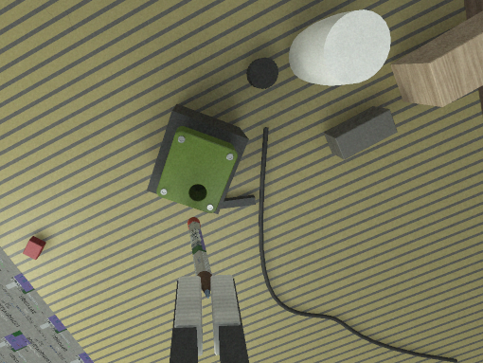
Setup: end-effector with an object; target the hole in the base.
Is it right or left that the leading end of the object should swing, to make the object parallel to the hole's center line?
Right
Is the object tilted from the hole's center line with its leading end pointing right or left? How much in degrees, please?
Left, 4°
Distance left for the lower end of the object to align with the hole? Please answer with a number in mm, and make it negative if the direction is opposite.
-3.1
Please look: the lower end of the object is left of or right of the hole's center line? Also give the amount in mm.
Left, 3.1 mm
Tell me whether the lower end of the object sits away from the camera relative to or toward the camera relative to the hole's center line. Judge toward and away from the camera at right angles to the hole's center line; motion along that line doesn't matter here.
Away
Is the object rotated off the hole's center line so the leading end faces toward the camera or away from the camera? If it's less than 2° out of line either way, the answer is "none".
Away
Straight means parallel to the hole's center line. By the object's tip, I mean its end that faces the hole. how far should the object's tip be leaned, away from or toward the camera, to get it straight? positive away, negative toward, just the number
-7°
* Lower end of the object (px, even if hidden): (193, 222)
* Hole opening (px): (197, 192)
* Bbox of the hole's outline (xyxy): [189, 184, 206, 201]
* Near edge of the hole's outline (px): (198, 184)
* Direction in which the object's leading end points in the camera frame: [-0.09, -0.27, 0.96]
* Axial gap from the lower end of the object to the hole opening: 2.8 mm
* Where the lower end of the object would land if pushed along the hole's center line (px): (193, 221)
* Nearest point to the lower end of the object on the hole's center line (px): (197, 194)
